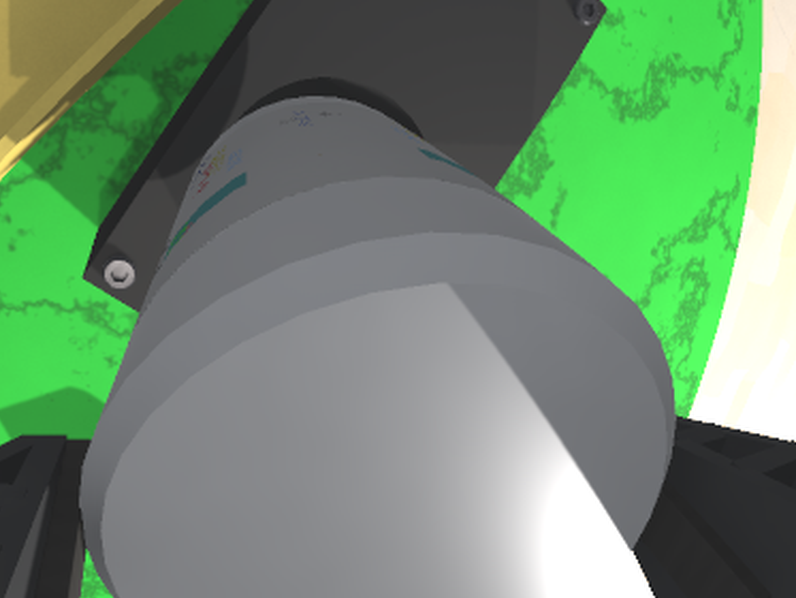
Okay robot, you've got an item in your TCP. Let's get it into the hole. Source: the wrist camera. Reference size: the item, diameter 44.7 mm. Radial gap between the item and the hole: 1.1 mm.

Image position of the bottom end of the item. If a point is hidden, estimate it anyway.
[314, 227]

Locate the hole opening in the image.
[327, 197]

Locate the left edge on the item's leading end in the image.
[195, 221]

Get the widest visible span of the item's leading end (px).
235 px

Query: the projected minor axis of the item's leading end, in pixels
224 px

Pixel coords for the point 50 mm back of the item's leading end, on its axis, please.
[362, 394]

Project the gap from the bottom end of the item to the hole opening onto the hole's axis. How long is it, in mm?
16.1 mm

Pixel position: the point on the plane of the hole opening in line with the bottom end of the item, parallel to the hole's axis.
[294, 204]

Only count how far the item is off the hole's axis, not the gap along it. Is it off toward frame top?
No

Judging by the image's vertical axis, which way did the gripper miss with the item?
Down

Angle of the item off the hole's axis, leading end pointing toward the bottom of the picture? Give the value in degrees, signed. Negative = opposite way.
-2

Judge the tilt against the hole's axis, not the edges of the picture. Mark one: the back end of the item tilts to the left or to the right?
left

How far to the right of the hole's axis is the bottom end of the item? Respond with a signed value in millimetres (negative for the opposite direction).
-6.6

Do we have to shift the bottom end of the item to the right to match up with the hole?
Yes
